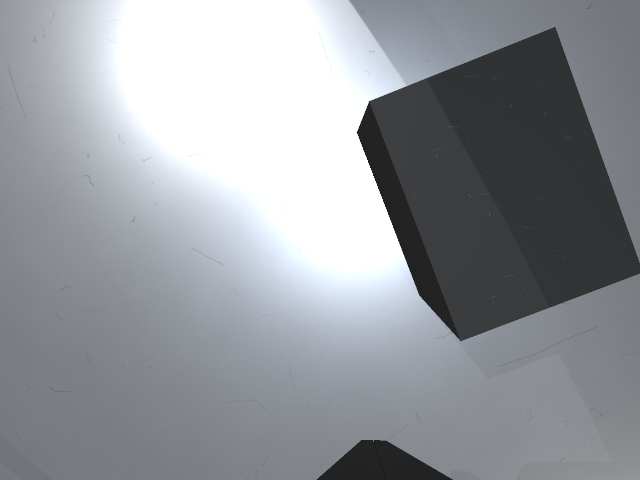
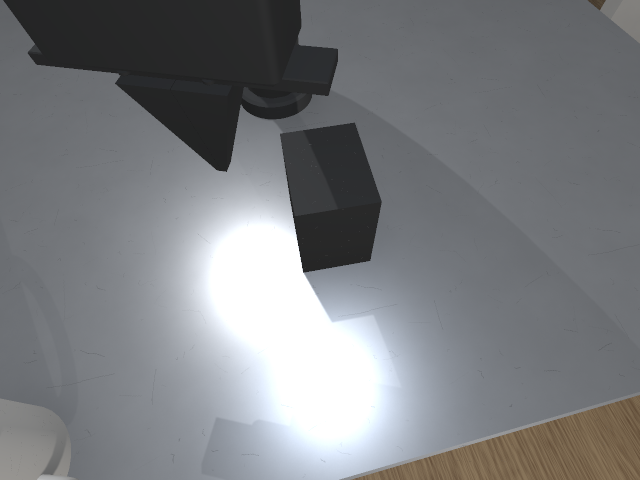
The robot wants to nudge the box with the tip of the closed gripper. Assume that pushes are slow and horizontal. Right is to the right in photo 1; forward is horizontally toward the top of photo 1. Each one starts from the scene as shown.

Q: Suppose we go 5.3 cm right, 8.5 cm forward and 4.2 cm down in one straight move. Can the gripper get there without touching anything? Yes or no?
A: Yes

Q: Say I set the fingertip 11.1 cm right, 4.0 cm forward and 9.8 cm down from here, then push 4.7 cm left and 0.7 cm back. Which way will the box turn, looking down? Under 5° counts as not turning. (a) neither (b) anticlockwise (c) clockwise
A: c

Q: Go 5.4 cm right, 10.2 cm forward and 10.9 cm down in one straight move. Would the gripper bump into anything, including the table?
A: Yes.
